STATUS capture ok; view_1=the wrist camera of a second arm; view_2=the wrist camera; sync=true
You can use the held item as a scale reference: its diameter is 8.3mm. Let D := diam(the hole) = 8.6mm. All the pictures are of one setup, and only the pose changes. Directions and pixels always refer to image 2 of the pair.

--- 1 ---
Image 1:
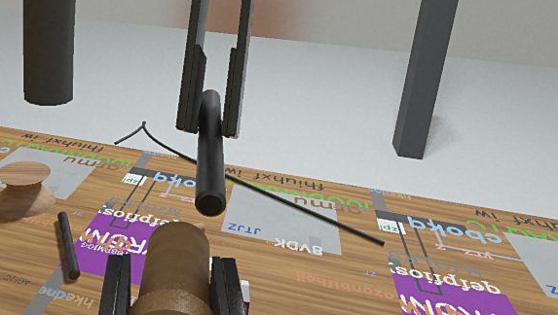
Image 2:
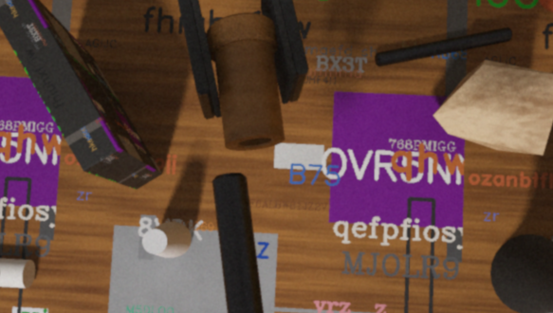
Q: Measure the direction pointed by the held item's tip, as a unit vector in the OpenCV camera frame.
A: [-0.12, -0.99, 0.11]

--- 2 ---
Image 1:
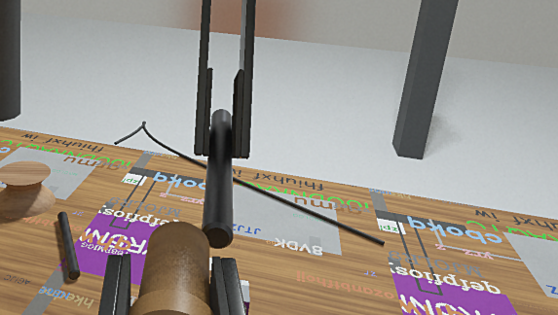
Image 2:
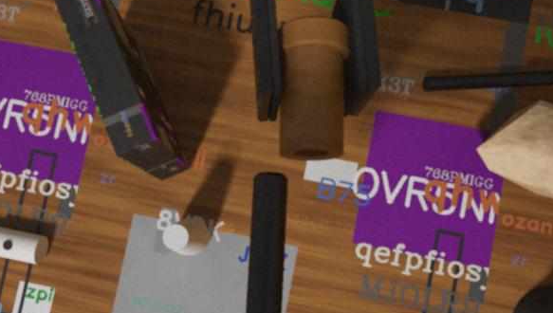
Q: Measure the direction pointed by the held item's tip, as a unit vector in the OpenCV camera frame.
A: [0.06, -0.99, 0.13]
